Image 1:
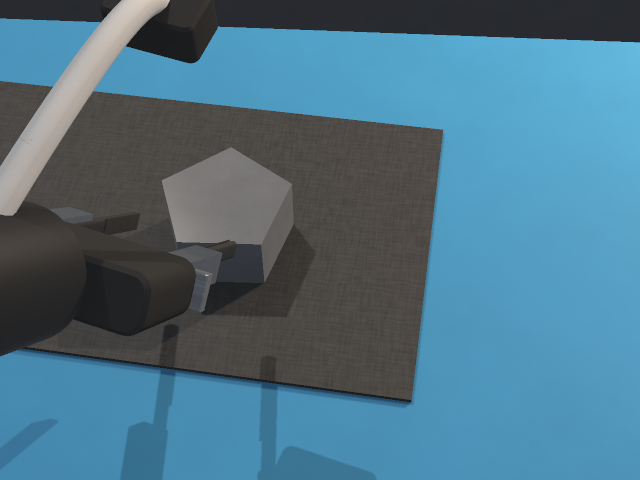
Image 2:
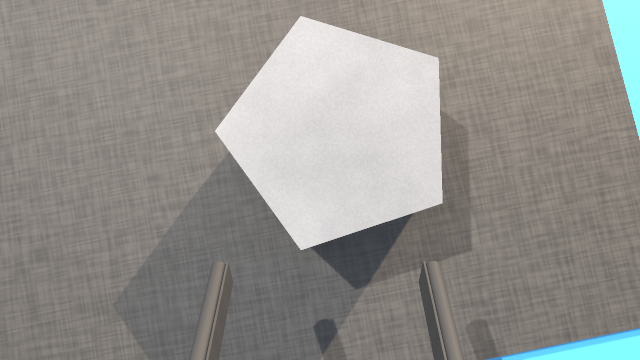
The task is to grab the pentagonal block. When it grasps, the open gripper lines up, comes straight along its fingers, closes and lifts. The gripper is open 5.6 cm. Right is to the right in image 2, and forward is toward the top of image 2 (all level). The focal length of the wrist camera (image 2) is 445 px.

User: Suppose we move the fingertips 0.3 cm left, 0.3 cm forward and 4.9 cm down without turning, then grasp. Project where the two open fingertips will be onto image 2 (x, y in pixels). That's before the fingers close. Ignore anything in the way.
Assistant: [249, 248] and [388, 248]

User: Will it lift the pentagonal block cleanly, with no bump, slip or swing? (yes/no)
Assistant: no

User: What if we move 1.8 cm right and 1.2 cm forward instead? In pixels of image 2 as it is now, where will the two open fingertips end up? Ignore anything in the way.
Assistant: [290, 230] and [479, 229]

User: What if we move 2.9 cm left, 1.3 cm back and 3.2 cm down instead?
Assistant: [170, 295] and [323, 295]

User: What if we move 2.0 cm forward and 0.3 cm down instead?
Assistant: [234, 203] and [417, 202]
